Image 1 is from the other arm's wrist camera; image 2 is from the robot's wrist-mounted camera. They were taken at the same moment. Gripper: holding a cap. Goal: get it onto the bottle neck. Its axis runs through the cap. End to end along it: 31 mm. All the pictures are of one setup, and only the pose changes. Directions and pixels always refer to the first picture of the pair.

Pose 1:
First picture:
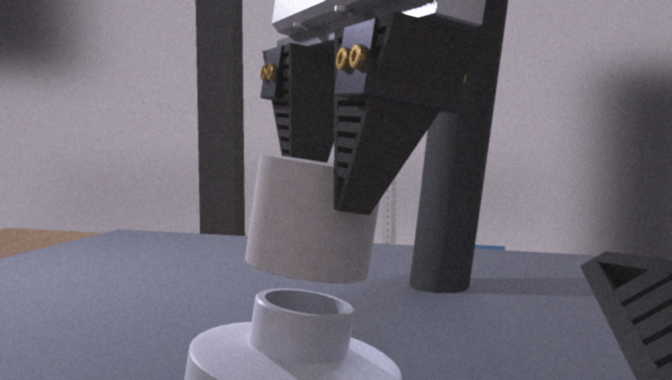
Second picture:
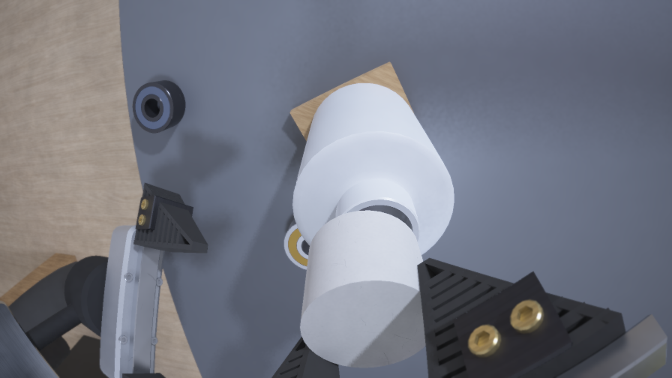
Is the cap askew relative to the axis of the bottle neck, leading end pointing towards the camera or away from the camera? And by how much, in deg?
towards, 1°

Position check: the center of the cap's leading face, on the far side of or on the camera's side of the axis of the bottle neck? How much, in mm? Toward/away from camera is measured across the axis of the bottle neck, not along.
camera's side, 5.3 mm

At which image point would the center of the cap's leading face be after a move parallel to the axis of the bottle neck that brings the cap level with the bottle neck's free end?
[300, 305]

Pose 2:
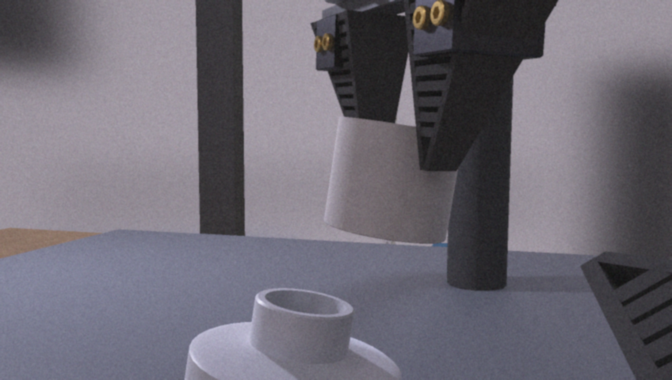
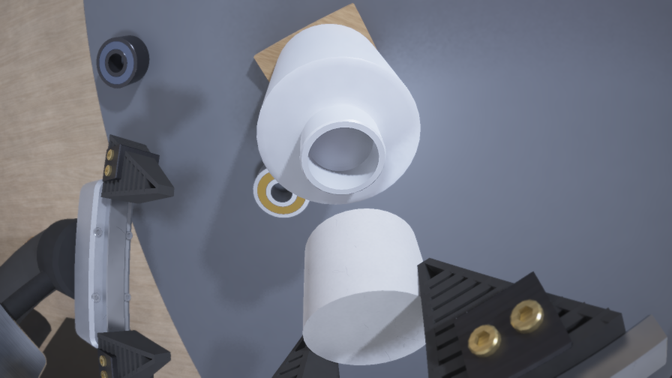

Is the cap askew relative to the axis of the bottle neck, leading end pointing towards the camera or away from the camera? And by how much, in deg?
away, 1°

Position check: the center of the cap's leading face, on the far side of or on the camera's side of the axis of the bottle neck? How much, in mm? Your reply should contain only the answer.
camera's side, 1.9 mm

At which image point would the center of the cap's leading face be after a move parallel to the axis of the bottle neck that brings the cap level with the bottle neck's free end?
[370, 314]

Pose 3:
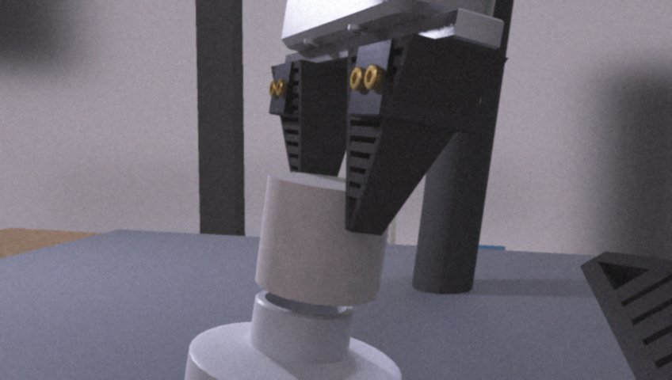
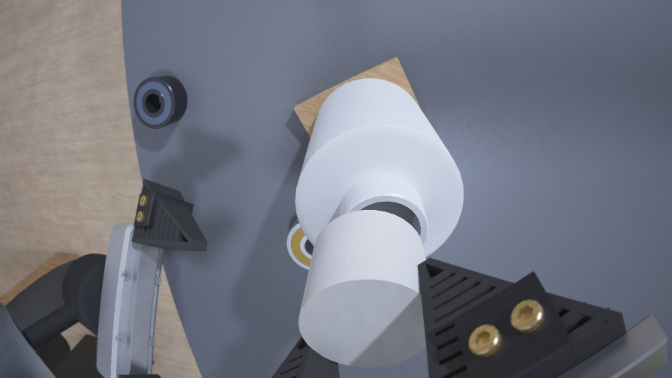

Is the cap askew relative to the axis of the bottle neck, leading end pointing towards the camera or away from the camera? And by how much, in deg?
away, 2°

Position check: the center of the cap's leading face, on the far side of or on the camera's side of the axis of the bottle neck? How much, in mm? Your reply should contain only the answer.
camera's side, 6.5 mm

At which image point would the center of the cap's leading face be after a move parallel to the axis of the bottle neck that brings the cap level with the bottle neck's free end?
[313, 308]

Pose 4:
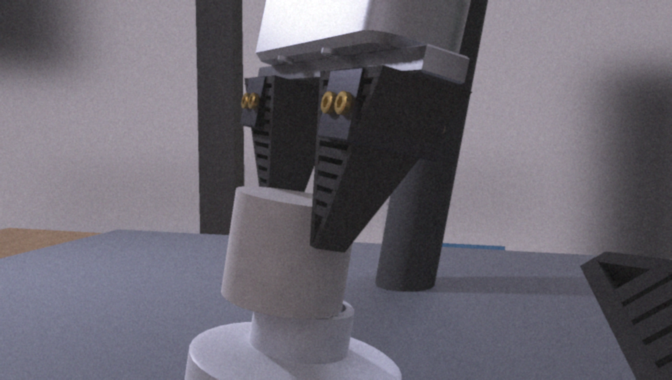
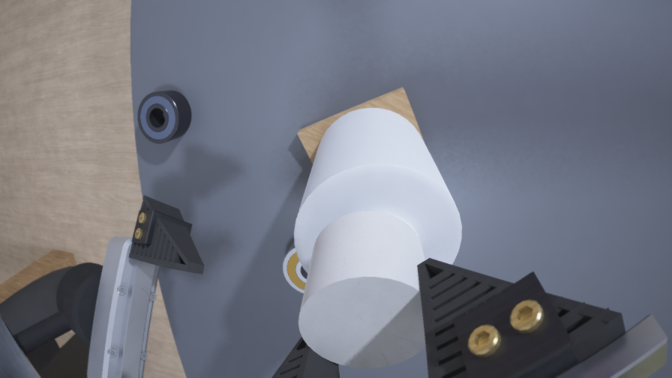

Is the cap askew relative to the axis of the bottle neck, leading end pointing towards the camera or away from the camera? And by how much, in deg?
away, 1°

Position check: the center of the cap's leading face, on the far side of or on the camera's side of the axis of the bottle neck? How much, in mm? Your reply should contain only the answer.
camera's side, 2.7 mm

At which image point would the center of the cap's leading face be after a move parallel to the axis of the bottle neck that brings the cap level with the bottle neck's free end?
[281, 300]
